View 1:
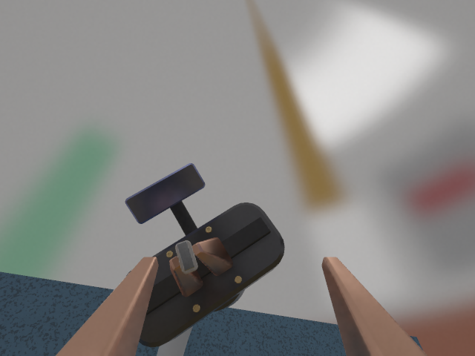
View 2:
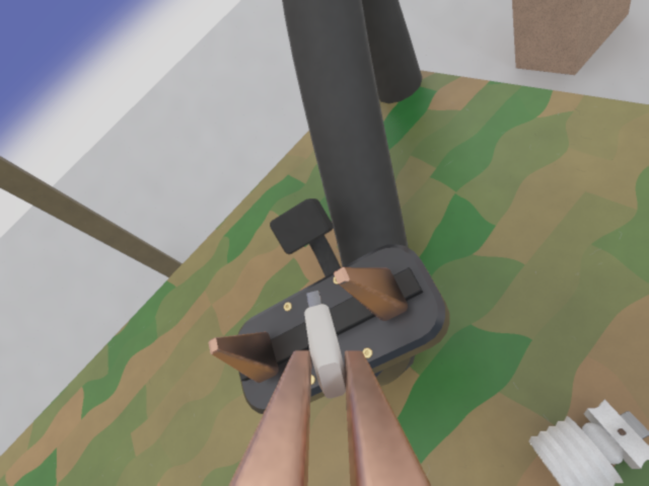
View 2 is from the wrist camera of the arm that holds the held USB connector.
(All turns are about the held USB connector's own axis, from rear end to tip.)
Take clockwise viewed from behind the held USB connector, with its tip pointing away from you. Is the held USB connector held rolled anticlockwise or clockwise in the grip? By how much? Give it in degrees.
anticlockwise, 12°
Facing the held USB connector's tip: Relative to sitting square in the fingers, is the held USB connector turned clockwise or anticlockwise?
clockwise
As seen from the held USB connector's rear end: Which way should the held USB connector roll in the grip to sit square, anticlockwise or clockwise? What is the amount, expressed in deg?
clockwise, 12°
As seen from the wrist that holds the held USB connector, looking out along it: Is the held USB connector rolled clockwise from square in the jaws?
no
